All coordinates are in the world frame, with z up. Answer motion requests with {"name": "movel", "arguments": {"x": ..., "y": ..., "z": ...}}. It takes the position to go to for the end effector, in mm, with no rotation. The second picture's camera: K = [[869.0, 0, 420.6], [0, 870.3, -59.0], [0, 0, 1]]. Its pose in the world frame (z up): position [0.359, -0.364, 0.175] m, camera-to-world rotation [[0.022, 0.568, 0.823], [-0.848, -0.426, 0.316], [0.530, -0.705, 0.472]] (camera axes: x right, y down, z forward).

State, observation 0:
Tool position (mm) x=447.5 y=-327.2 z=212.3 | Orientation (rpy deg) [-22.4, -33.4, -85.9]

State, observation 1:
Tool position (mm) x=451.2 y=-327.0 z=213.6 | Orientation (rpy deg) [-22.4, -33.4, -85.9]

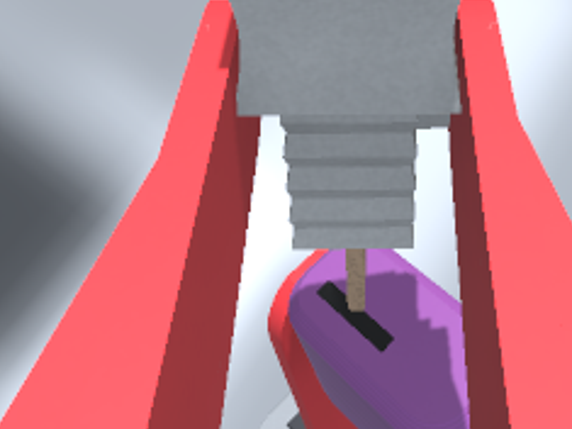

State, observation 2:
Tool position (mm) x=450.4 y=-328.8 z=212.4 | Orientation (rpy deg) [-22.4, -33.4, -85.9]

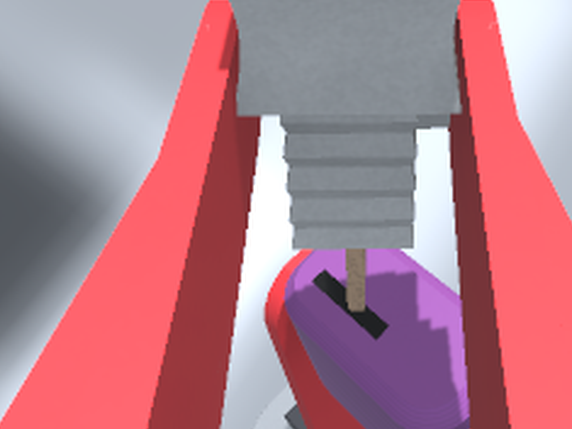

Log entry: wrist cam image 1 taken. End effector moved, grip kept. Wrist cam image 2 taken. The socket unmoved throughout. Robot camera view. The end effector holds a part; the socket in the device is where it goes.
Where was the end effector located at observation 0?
x=447.5 y=-327.2 z=212.3
